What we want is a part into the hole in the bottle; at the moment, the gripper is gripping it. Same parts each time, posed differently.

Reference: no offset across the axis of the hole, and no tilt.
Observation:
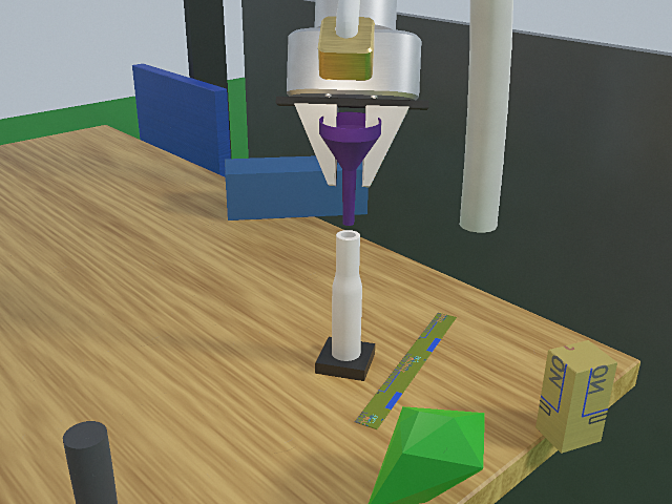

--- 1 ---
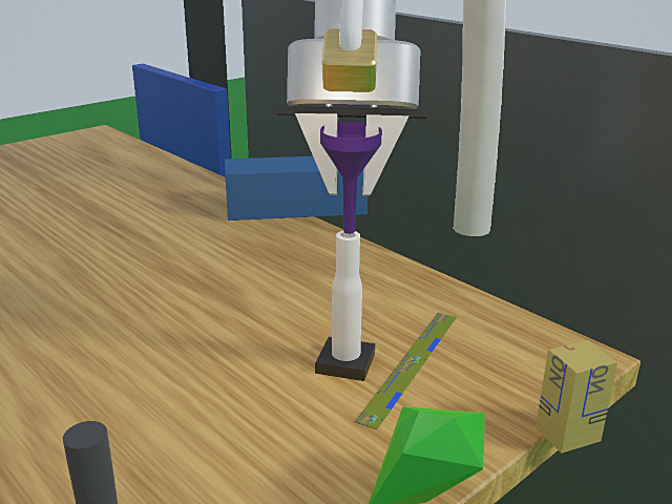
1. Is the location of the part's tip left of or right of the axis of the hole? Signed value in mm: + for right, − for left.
0.7
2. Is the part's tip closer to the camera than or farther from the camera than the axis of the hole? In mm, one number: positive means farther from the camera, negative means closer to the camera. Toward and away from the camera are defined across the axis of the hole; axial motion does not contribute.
1.5
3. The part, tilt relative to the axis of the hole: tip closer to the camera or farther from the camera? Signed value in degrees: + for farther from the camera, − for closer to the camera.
0
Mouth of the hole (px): (348, 234)
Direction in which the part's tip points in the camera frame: [-0.01, 0.90, 0.44]

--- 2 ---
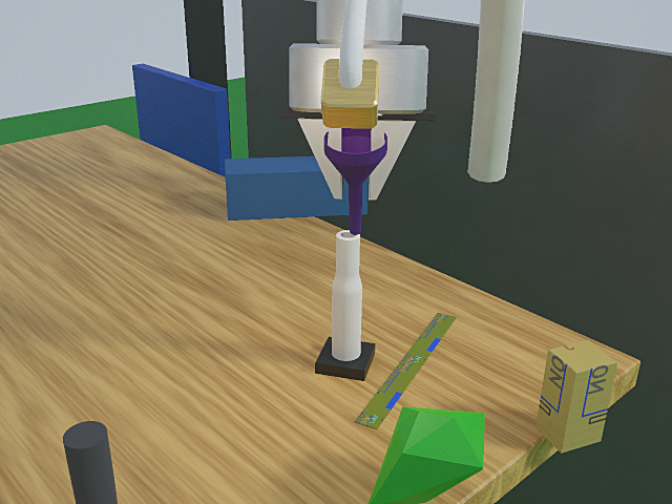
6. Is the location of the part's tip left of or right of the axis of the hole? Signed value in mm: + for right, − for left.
5.7
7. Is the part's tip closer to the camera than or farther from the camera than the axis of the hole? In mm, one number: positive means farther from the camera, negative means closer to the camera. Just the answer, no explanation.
-0.2
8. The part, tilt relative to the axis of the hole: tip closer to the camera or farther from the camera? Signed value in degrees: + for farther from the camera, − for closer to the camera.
11
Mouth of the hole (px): (348, 234)
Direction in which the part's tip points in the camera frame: [0.01, 0.79, 0.61]

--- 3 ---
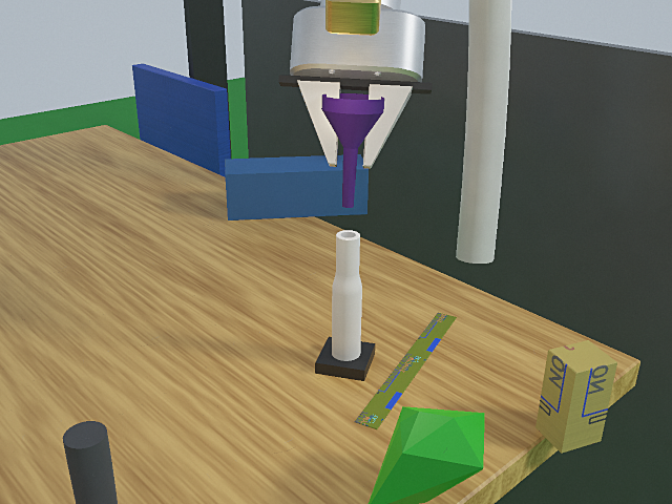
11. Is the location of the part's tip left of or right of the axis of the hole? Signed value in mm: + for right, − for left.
-0.7
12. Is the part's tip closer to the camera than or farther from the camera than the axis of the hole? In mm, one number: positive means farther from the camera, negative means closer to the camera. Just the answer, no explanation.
-7.4
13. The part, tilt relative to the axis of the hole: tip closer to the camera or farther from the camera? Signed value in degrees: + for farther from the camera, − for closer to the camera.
-8
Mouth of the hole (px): (348, 234)
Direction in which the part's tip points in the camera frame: [-0.05, 0.95, 0.31]

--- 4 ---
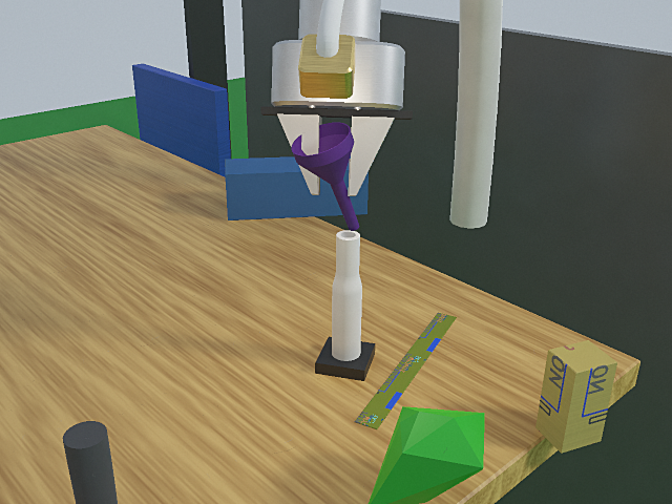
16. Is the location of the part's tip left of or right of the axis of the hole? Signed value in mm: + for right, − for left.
4.6
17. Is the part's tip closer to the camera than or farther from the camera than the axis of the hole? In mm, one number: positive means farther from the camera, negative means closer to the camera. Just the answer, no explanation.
8.1
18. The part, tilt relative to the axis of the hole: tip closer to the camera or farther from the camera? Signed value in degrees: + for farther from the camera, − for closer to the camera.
11
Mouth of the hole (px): (348, 234)
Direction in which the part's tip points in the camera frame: [0.31, 0.77, 0.56]

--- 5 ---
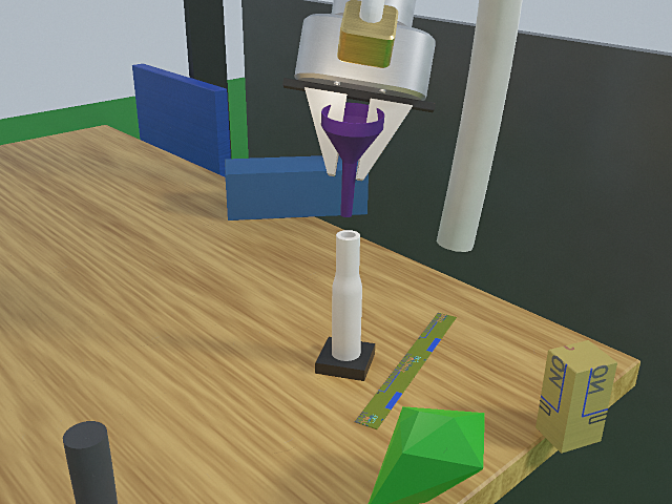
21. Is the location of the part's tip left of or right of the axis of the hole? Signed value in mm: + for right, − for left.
-1.8
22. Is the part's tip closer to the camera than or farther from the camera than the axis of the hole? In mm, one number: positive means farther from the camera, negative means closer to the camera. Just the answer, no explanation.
-0.5
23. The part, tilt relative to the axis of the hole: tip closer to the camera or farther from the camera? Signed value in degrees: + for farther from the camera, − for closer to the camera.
4
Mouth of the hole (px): (348, 234)
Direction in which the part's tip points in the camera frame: [-0.06, 0.87, 0.50]

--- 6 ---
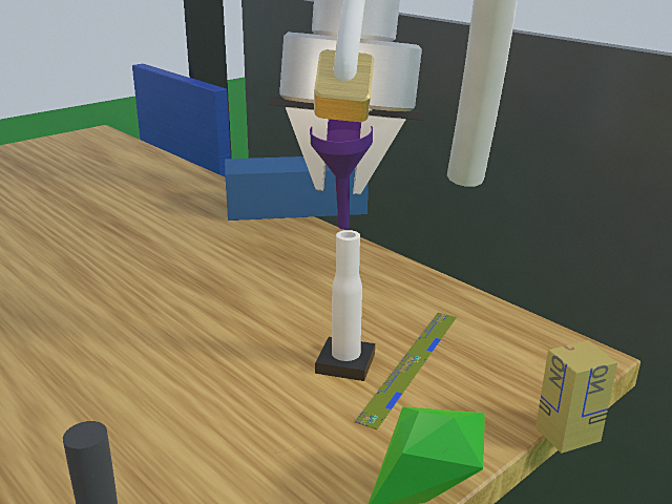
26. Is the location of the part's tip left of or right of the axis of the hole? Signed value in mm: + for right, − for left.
-3.5
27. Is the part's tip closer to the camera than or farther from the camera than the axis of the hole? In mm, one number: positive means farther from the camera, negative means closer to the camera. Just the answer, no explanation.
2.5
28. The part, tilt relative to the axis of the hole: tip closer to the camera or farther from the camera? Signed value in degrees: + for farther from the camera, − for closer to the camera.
7
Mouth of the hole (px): (348, 234)
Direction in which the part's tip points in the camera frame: [0.03, 0.84, 0.55]
